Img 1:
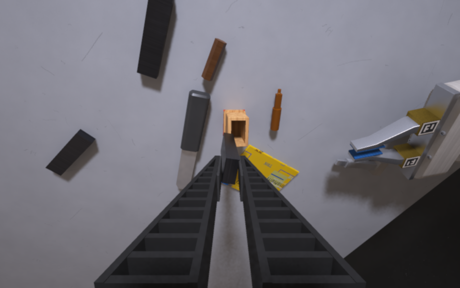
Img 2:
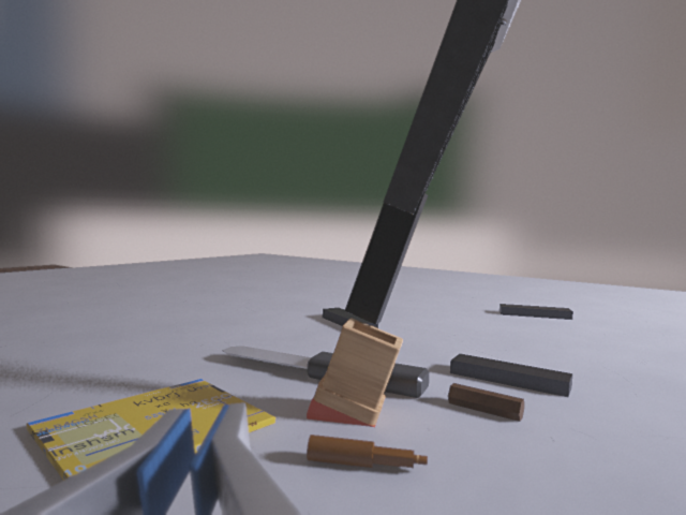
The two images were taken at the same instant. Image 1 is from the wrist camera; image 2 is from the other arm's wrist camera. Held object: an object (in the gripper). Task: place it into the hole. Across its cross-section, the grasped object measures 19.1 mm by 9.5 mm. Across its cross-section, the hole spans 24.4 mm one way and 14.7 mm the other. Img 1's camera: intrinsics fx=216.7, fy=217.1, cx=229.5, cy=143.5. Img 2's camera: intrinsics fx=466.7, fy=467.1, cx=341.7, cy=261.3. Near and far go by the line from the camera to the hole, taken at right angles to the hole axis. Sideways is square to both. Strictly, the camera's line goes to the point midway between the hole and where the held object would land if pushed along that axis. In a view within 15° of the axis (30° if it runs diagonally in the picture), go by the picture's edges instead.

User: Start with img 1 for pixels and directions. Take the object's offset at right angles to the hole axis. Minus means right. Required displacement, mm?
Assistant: -14.4 mm
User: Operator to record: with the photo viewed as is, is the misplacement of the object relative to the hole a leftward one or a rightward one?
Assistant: Leftward
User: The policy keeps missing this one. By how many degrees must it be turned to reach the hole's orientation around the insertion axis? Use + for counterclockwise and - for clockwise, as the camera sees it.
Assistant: 9°
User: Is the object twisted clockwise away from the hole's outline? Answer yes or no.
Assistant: Yes
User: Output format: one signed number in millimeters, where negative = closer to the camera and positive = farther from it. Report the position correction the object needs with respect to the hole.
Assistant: -4.7
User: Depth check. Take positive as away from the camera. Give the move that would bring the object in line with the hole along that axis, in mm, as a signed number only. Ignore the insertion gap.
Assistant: -4.7
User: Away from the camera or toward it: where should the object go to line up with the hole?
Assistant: Toward it
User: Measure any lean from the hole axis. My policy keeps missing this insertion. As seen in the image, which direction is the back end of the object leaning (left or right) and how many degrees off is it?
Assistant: Left, 2 degrees
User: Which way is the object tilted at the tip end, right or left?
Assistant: Right
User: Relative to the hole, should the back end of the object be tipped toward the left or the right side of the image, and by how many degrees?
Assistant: Toward the right side, 2 degrees
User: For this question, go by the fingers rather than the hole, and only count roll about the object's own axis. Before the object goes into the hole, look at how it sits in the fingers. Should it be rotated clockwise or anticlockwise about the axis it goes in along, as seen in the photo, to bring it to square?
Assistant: It should be rotated anticlockwise.
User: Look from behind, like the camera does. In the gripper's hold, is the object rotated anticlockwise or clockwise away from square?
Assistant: It's rotated clockwise by 10 degrees.
